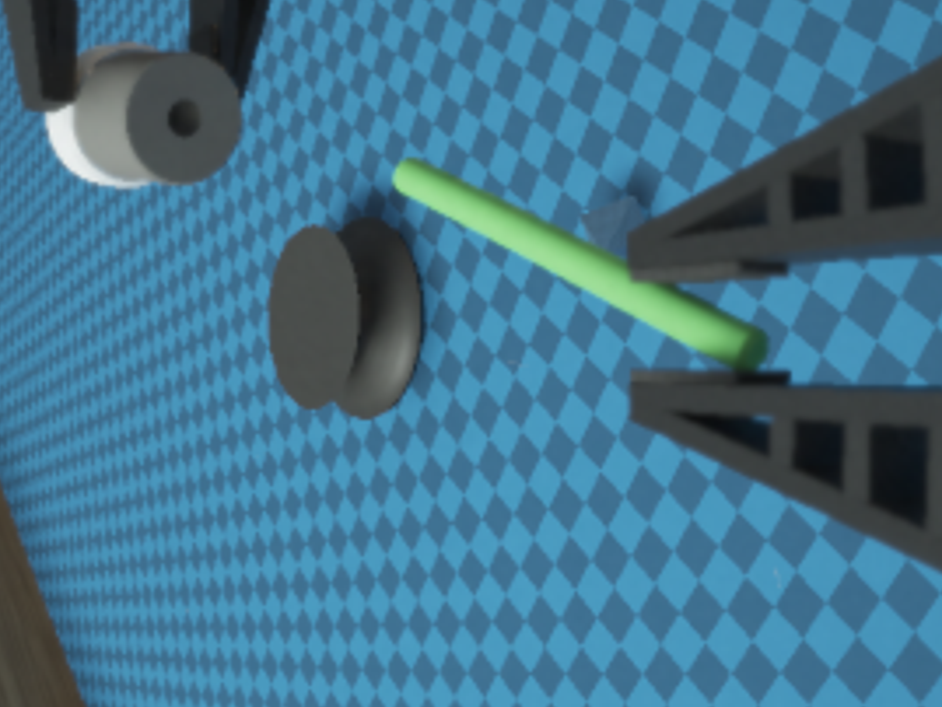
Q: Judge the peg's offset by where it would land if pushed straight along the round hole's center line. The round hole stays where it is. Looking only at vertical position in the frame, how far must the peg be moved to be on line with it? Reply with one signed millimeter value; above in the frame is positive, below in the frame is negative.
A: +4.1 mm

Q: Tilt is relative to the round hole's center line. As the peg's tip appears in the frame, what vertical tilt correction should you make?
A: Tip tilted down

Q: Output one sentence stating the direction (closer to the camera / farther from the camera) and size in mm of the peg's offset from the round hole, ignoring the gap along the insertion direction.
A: The peg is 18.4 mm farther from the camera.

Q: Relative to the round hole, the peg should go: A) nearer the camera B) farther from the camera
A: A

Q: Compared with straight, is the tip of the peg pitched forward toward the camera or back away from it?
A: The tip is pitched forward toward the camera.
